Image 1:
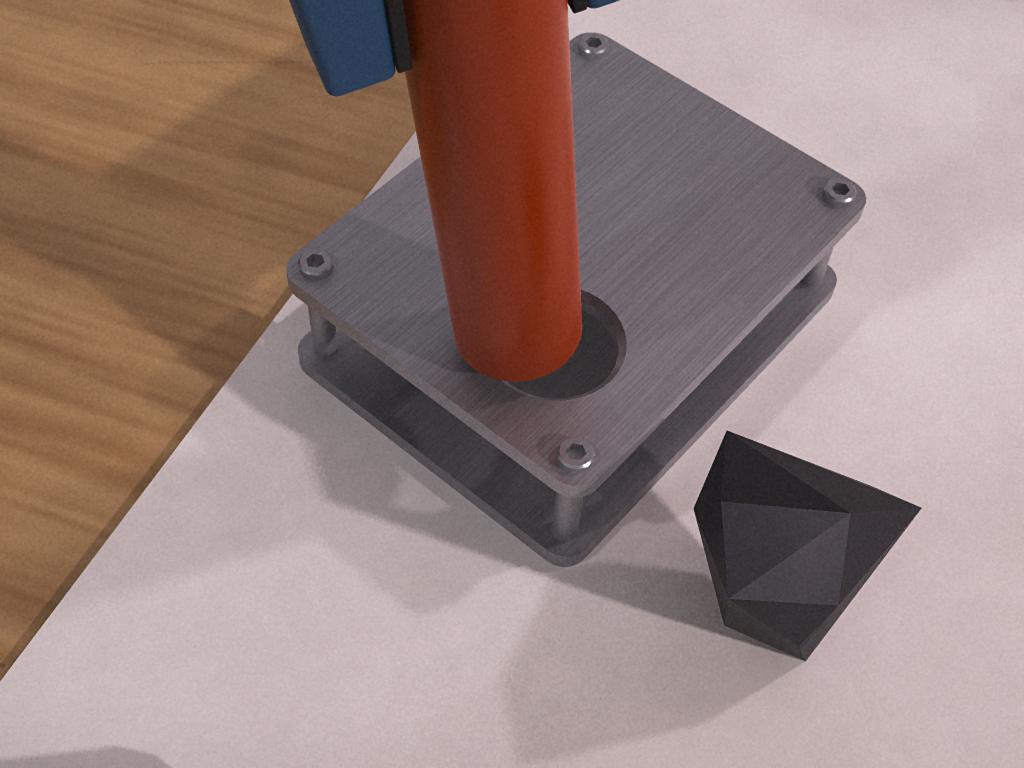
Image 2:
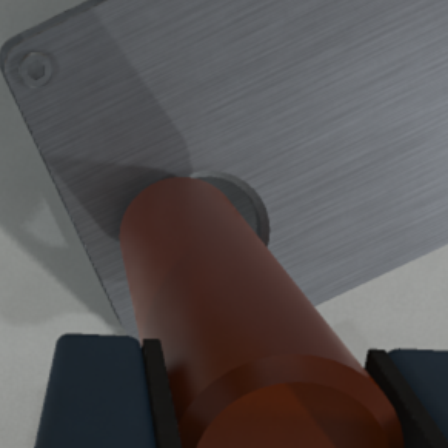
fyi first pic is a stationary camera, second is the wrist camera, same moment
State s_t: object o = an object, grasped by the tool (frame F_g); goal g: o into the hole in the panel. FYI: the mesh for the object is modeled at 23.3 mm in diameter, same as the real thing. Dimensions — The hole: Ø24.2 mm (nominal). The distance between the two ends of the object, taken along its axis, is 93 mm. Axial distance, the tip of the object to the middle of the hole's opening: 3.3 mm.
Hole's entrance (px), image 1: [553, 340]
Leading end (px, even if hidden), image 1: [518, 333]
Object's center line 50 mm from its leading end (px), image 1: [497, 147]
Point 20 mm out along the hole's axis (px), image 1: [561, 270]
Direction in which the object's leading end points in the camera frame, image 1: [0.07, 0.53, 0.84]
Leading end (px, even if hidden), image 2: [177, 233]
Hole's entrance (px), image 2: [205, 236]
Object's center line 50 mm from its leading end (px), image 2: [219, 320]
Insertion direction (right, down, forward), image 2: [-0.10, -0.30, 0.95]
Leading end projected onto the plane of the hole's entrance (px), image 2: [174, 229]
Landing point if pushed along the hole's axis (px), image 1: [517, 344]
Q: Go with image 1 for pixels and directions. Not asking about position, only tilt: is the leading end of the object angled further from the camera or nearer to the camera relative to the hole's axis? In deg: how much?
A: Further, 4°
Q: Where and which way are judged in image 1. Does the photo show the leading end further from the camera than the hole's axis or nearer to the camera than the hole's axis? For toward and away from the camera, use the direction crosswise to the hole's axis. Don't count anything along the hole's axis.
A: Nearer
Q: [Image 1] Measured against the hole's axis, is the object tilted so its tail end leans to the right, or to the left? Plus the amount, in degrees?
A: Left, 6°
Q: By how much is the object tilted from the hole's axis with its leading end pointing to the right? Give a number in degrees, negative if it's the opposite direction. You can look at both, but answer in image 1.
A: 6
